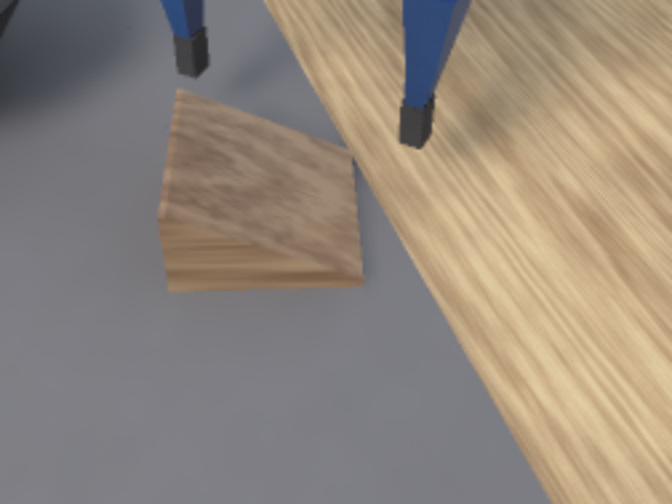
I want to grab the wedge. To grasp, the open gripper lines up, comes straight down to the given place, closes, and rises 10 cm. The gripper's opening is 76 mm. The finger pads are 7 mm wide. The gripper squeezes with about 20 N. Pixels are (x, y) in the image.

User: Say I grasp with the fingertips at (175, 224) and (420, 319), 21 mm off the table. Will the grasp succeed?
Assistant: No
